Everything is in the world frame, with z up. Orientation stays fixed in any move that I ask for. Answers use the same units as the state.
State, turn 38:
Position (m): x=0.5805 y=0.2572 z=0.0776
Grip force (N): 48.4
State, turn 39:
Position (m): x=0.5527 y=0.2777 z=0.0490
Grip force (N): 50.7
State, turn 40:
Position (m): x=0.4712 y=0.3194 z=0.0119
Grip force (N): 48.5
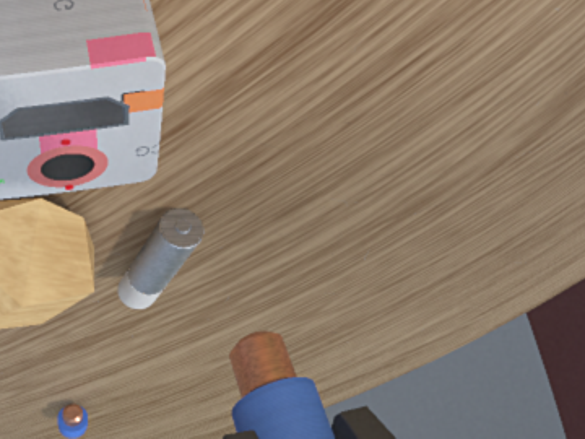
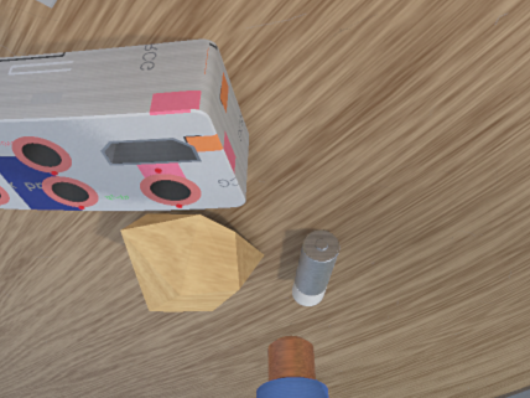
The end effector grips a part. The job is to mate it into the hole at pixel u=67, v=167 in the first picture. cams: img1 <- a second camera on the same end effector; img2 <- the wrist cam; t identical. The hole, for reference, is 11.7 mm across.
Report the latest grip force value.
48.5 N

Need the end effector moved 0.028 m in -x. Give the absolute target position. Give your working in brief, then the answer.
Now at x=0.4712 y=0.3194 z=0.0119
Move by x=-0.0280 y=0.0000 z=0.0000
x: 0.4712 - 0.0280 = 0.4432
y: 0.3194 + 0.0000 = 0.3194
z: 0.0119 + 0.0000 = 0.0119
=> x=0.4432 y=0.3194 z=0.0119

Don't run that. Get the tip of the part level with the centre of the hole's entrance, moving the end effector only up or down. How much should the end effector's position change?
x=0.0000 y=0.0000 z=-0.0433
